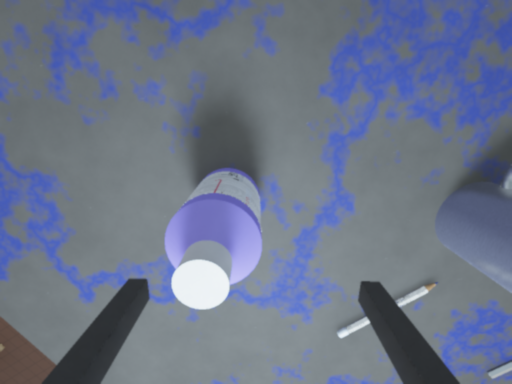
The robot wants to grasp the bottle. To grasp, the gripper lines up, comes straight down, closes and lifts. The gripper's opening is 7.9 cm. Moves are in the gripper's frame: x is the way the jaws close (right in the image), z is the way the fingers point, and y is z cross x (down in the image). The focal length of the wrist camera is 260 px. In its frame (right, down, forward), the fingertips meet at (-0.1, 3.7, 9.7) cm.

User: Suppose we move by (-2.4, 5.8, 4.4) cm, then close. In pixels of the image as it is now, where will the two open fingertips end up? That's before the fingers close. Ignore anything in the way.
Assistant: (148, 323) and (279, 325)

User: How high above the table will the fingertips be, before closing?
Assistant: 11.6 cm

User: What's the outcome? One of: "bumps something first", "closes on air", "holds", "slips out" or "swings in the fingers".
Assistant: closes on air
